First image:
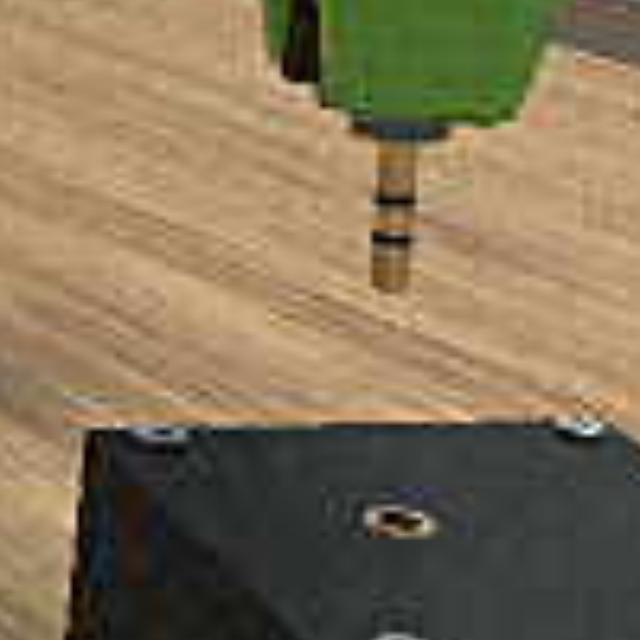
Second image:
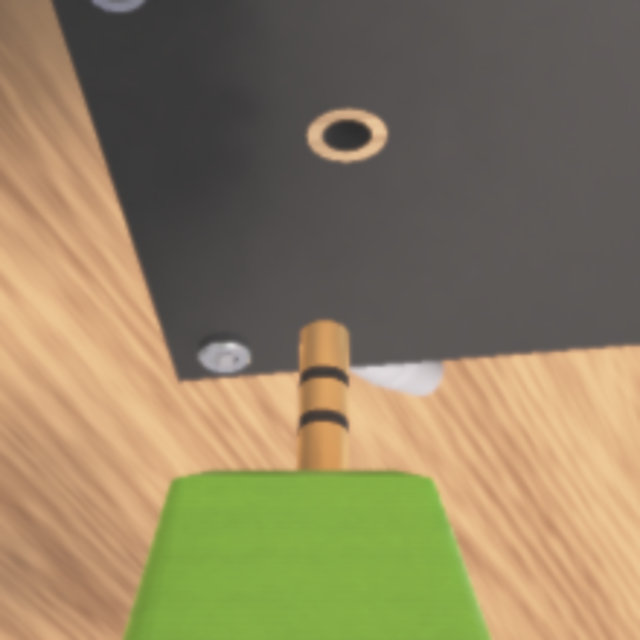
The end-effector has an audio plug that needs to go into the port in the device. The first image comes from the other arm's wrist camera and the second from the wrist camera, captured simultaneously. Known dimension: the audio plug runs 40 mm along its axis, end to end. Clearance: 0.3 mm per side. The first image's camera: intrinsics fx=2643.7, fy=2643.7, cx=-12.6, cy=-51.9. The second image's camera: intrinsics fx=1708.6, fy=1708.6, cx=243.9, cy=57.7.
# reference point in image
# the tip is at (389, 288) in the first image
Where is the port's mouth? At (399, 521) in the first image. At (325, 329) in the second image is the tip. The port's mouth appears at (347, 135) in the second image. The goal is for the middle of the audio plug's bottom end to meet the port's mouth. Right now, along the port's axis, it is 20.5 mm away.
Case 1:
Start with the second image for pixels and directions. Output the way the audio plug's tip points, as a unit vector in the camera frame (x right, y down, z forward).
[0.05, -0.73, 0.69]
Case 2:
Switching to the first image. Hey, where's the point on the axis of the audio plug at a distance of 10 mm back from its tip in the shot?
(396, 177)
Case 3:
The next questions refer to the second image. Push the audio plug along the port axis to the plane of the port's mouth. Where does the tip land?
(318, 113)
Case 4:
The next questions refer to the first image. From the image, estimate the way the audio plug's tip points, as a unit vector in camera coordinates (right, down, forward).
[-0.04, 0.99, 0.14]
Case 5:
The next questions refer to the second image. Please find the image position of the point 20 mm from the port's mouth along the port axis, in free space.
(357, 344)
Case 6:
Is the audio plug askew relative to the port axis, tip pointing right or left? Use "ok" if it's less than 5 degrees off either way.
ok
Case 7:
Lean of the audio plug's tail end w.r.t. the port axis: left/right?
Left
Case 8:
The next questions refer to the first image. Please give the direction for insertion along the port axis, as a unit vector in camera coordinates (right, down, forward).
[-0.09, 0.99, 0.14]
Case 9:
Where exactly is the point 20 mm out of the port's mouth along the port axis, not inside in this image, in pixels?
(424, 303)
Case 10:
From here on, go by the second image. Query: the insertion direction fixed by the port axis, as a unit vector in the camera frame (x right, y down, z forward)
[0.00, -0.73, 0.68]
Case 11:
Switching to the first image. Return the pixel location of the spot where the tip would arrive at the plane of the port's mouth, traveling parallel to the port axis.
(364, 510)
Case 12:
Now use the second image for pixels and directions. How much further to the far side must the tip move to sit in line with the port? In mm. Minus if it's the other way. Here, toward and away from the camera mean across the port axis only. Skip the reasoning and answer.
+3
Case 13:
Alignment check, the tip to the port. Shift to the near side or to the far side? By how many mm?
3 mm to the far side
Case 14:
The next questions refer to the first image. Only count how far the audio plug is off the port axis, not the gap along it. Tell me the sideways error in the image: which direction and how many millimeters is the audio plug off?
Left, 3 mm
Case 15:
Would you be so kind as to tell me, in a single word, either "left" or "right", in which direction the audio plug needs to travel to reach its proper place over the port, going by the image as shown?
right
